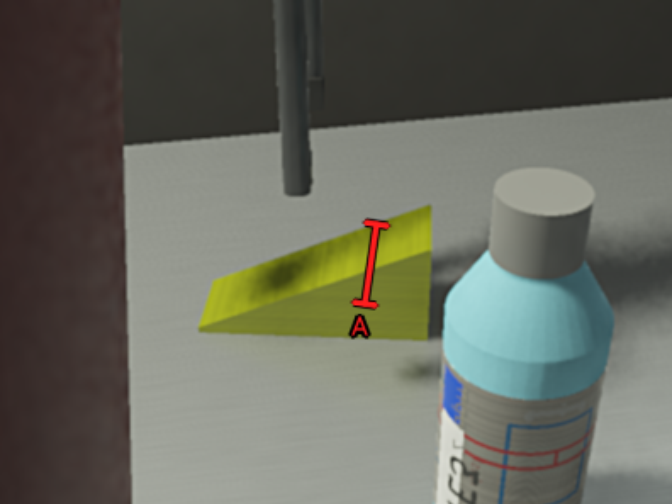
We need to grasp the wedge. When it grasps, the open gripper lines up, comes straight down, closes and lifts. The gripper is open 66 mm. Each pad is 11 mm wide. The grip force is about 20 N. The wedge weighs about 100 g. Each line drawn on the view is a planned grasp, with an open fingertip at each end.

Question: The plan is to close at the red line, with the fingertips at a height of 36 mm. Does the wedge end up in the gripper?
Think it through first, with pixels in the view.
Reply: Open fingertips: [364, 303] and [376, 224]
Way in: clear.
The fingers overlap it by 5 mm from their tips.
Width at the pads: 40 mm
Once gripped, the pads press on it head-on.
Weight: about 100 g
Center of mass: [348, 284], 12 mm horizontally from the middle of where it's gripped
The pads can hold that.
Answer: Yes.
